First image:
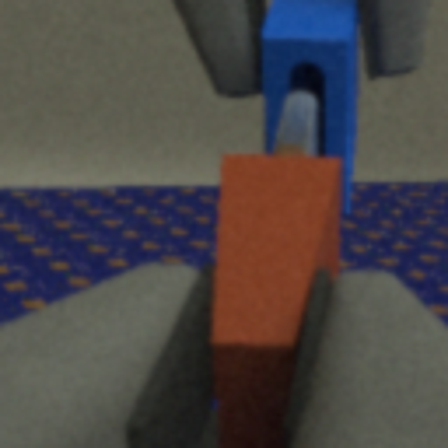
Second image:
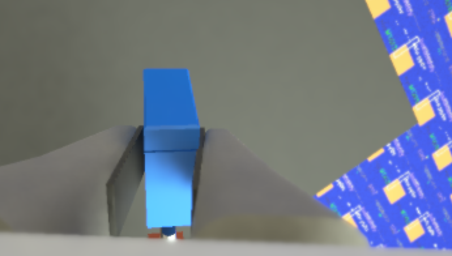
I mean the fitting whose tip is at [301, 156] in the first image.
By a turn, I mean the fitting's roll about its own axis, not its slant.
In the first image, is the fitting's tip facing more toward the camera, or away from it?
away
